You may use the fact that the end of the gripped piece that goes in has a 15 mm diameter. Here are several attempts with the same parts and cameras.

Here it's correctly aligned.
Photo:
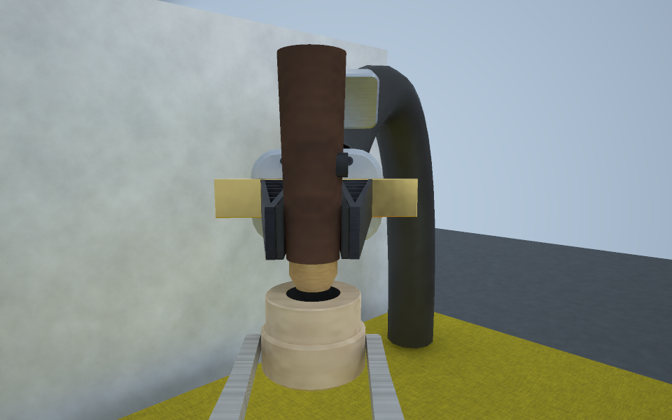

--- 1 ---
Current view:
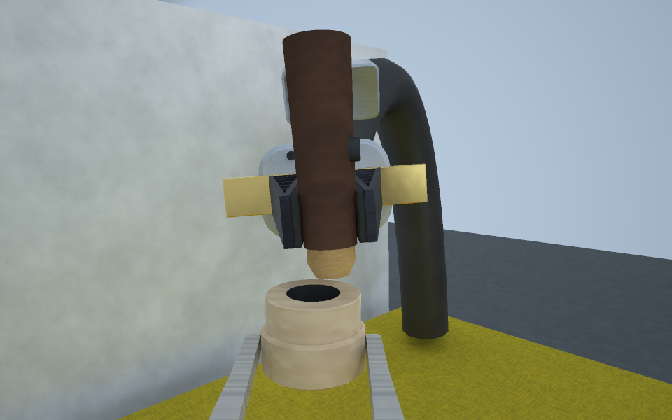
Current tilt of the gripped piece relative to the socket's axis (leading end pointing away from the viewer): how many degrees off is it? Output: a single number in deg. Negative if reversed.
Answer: -2
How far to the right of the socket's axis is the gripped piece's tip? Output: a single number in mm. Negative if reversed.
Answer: 6.0
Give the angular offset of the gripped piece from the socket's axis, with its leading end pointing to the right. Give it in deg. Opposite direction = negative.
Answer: 4
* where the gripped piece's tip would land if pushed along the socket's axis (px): [332, 293]

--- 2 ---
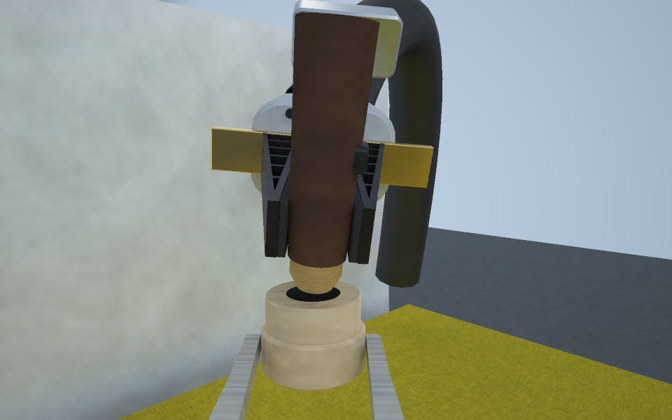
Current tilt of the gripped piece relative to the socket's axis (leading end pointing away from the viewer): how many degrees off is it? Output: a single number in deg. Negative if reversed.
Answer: 11
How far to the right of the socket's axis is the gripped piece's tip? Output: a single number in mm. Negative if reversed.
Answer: 0.4
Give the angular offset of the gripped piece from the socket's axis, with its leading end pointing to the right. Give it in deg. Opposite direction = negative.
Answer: -5
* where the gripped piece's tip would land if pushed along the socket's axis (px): [314, 304]

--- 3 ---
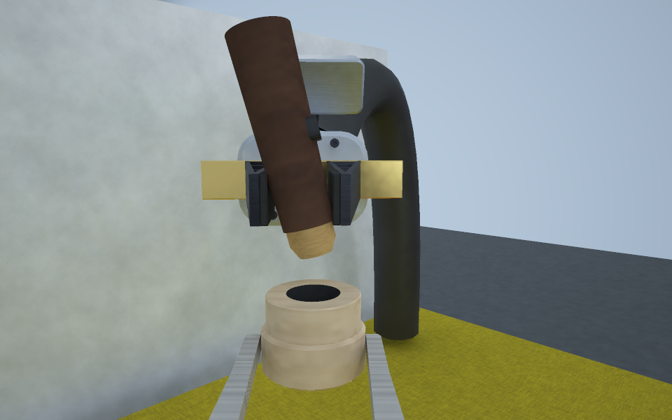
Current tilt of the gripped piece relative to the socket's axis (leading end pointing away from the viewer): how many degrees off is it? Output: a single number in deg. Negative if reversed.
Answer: -2
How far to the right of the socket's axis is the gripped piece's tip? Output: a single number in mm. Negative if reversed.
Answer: 1.0
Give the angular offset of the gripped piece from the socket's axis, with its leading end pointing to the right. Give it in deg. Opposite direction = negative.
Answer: 14
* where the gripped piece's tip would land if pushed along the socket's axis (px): [316, 289]

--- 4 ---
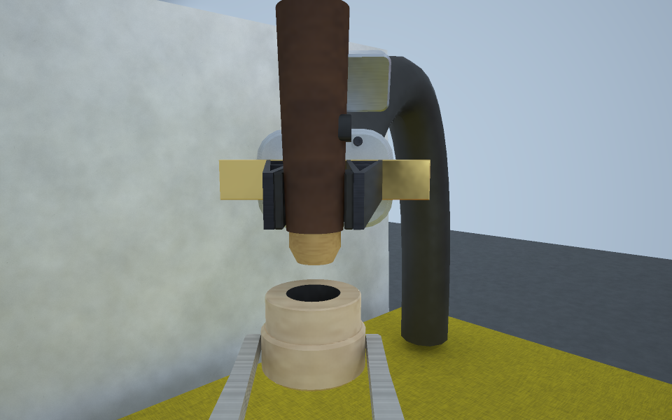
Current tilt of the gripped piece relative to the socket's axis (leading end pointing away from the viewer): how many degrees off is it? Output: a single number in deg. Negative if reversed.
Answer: -1
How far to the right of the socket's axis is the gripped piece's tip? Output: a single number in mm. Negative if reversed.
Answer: 0.6
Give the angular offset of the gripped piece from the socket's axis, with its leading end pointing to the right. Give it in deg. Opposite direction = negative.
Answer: 0
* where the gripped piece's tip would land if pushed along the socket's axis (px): [315, 300]

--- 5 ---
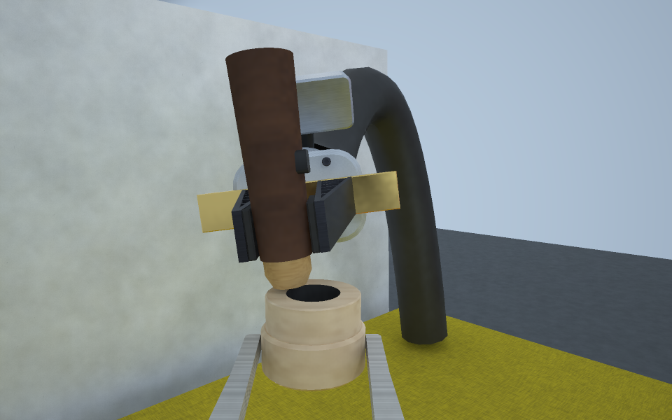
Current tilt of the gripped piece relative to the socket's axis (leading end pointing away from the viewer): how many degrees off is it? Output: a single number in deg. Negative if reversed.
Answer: -2
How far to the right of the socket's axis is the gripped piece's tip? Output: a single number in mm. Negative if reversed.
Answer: -7.3
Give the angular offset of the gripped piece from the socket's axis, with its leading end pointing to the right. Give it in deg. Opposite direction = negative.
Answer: 7
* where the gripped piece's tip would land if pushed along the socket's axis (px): [290, 290]

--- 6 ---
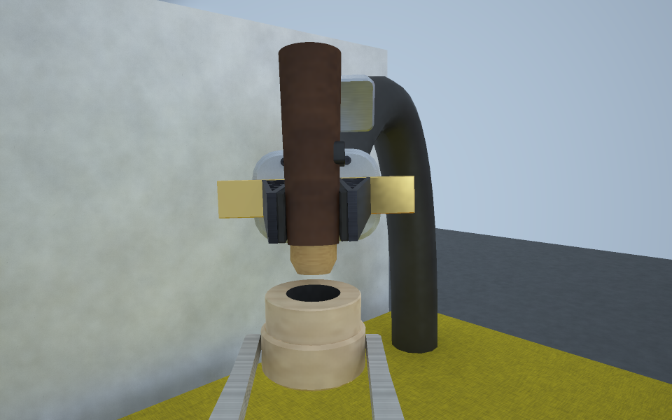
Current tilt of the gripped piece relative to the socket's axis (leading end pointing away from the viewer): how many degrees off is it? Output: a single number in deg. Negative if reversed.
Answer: -7
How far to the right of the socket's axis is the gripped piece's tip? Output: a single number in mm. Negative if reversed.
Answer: 0.2
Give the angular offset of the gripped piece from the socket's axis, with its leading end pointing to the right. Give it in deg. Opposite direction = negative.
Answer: 1
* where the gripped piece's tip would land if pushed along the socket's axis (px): [313, 288]

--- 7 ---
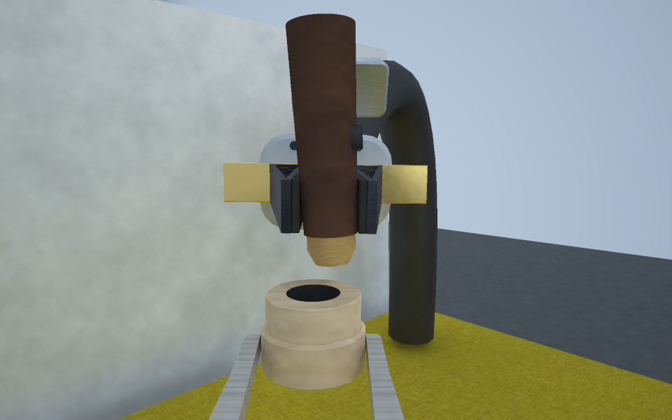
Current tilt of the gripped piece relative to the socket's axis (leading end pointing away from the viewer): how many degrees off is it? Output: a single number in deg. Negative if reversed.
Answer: 0
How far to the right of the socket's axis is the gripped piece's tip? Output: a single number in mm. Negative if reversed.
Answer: 5.9
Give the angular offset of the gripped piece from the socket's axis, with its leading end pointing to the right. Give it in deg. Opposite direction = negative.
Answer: 3
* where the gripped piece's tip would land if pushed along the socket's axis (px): [332, 292]
